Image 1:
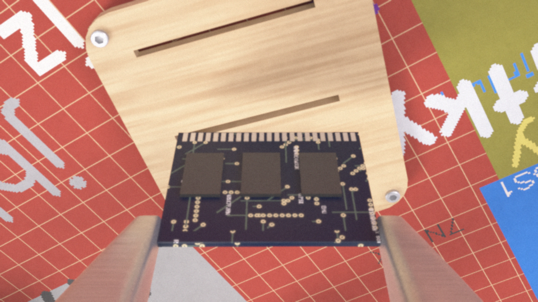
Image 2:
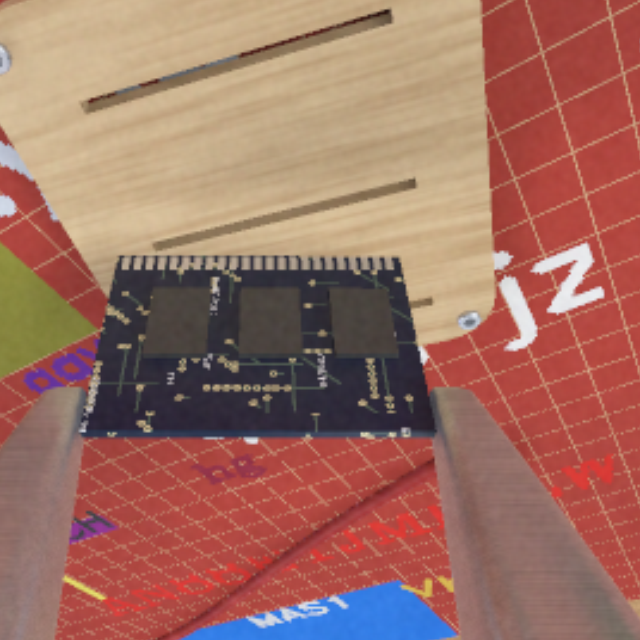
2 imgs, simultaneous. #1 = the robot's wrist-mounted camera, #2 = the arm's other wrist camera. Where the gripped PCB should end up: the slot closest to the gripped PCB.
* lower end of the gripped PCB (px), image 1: [268, 134]
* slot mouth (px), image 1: [255, 118]
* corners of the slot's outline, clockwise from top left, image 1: [174, 136], [338, 94], [340, 101], [177, 141]
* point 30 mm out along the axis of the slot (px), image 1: [253, 187]
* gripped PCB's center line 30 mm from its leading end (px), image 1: [268, 215]
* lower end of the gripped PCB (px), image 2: [258, 259]
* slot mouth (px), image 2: [279, 216]
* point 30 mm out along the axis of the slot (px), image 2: [282, 338]
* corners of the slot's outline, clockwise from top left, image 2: [151, 243], [415, 177], [416, 188], [156, 251]
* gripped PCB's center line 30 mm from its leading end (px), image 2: [258, 387]
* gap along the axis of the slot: 9.8 mm
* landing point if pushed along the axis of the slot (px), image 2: [258, 223]
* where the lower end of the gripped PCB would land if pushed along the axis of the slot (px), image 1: [268, 114]
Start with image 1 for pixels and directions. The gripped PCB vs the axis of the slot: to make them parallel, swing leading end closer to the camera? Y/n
no
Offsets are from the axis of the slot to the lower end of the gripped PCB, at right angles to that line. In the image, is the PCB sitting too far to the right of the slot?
Yes
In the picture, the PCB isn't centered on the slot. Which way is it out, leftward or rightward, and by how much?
Rightward, 3.6 mm
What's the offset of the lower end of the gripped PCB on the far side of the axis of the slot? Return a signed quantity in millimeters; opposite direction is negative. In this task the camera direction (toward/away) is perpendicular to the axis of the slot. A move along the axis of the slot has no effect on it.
-1.6
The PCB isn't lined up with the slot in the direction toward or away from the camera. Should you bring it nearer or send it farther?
Farther
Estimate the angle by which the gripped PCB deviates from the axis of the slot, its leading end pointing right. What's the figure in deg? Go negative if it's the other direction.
0
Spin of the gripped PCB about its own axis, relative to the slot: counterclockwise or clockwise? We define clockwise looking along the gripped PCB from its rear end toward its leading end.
clockwise
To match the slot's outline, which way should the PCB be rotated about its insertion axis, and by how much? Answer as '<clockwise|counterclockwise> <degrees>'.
counterclockwise 17
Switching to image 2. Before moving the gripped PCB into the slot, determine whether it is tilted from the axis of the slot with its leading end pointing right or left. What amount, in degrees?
0 deg
